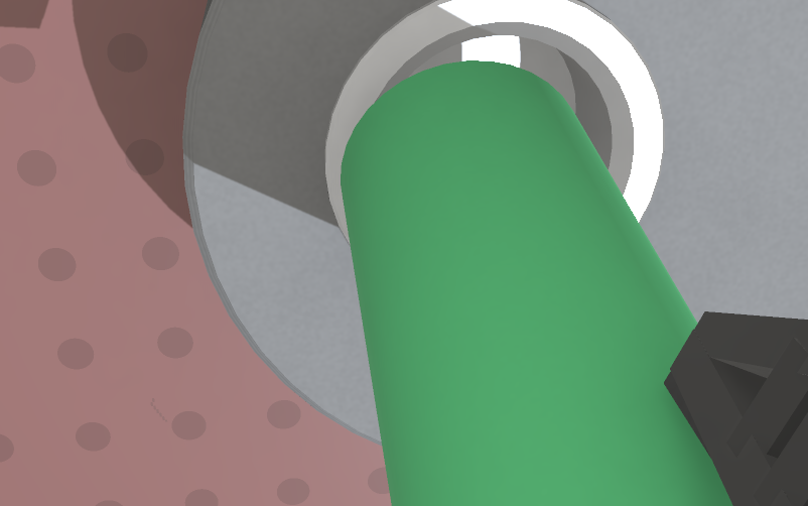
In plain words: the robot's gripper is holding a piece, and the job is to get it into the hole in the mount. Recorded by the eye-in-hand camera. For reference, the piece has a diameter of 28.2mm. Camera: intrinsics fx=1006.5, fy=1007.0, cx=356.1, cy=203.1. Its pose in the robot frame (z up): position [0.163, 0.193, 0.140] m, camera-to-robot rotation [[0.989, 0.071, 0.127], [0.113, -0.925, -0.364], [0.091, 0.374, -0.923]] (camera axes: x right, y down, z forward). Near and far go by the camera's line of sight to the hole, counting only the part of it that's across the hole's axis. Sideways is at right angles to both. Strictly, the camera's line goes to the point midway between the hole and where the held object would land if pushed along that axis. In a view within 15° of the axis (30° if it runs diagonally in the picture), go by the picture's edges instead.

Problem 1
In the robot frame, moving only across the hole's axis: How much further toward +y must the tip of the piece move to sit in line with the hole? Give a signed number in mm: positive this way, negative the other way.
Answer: 0.8
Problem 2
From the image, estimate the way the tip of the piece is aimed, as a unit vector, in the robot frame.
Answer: [-0.03, 0.19, -0.98]
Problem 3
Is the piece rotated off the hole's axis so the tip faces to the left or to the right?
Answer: Right
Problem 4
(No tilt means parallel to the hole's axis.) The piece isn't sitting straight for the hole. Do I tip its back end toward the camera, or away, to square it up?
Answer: Toward
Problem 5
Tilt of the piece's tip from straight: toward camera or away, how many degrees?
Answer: Toward, 10°
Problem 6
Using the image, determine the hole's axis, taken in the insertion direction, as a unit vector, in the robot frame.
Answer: [0.00, 0.00, -1.00]
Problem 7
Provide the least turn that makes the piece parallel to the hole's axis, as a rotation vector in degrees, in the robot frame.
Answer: [-11, -2, 0]
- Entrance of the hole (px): (497,160)
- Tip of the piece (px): (462,172)
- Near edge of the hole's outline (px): (437,59)
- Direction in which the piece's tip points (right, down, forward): [-0.10, -0.55, 0.83]
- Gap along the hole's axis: 2.9 mm
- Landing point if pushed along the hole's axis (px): (458,164)
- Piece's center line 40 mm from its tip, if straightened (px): (560,350)
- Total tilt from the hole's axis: 11°
